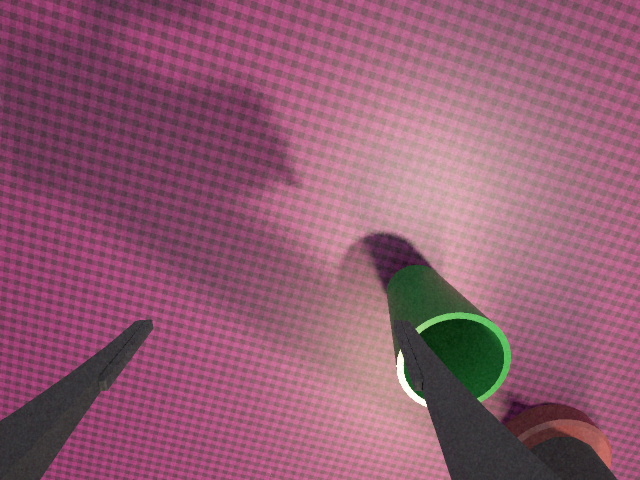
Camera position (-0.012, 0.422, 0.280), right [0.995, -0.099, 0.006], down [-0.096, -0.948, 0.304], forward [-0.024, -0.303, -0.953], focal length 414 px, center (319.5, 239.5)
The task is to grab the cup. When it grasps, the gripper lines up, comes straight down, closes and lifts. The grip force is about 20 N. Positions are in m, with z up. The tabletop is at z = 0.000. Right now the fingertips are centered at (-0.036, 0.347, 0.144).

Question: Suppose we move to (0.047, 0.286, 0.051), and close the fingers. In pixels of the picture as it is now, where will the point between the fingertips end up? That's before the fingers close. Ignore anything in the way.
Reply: (433, 325)

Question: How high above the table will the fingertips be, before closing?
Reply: 0.051 m

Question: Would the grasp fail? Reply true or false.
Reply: false
